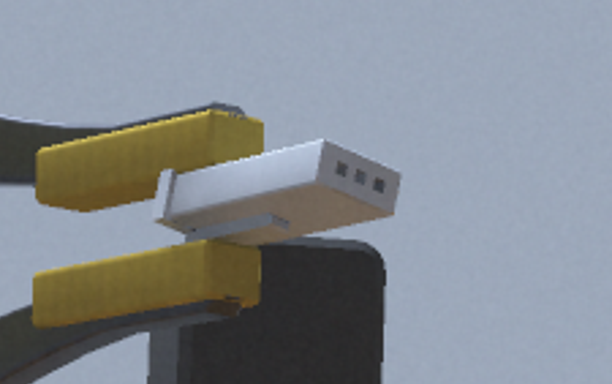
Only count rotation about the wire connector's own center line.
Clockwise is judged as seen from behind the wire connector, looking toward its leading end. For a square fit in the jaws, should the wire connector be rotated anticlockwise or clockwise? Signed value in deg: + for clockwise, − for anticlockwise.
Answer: 12
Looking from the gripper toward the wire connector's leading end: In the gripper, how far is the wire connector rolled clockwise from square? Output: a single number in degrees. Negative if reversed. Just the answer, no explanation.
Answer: -12
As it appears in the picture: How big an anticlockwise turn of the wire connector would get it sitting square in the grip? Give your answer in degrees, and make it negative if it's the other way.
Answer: 12
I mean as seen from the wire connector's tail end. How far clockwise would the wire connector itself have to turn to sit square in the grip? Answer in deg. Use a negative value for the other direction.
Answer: 12
